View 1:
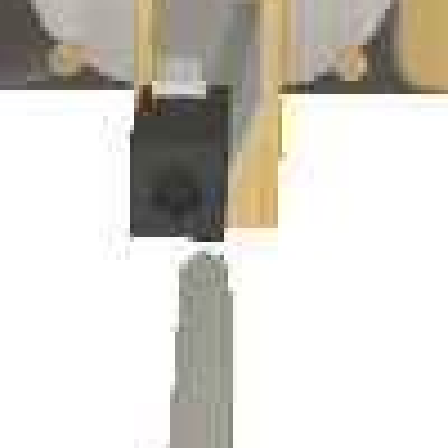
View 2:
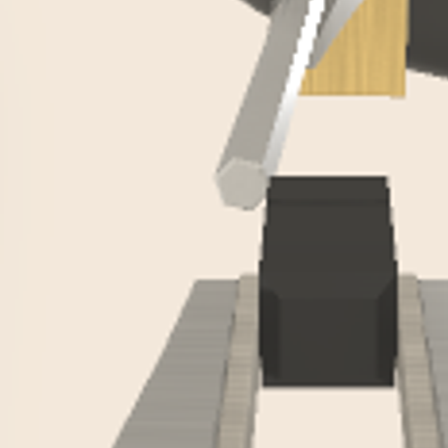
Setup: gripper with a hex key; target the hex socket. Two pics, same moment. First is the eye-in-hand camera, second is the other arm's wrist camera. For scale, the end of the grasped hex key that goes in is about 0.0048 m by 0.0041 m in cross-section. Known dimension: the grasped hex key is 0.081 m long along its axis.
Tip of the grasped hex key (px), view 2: (242, 185)
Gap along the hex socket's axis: 2.1 mm
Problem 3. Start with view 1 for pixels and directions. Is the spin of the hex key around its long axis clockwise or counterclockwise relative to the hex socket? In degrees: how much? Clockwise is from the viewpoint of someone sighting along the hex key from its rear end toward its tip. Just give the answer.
Counterclockwise, 14 deg
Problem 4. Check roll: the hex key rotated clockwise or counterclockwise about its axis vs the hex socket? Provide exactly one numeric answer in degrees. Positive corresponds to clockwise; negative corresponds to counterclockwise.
-14
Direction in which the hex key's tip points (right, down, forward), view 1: [0.04, -0.22, 0.97]
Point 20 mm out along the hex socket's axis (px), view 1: (166, 256)
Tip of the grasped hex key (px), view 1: (206, 273)
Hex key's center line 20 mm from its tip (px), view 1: (204, 334)
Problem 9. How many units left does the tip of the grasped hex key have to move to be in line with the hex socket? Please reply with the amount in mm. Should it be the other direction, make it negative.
3.4
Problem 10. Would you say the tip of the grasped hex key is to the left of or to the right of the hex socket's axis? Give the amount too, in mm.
Right, 3.4 mm
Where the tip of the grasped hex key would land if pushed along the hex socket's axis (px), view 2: (240, 193)
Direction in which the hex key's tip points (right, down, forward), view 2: [-0.06, 0.24, -0.97]
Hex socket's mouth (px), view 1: (176, 191)
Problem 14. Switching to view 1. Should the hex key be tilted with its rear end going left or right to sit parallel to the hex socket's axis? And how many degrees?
Left, 1 deg
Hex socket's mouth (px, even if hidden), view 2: (328, 226)
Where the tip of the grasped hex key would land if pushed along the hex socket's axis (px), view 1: (206, 266)
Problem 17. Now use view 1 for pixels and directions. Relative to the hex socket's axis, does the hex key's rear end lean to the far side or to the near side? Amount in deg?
Near side, 3 deg
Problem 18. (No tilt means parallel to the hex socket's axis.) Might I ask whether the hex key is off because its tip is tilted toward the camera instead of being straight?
No
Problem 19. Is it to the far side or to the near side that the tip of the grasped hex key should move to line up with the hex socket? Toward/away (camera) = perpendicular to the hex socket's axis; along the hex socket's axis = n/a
Near side
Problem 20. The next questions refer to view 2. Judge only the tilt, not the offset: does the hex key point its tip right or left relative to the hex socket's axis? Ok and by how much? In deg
Left, 3 deg
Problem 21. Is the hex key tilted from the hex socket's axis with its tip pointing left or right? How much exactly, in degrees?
Left, 3 deg
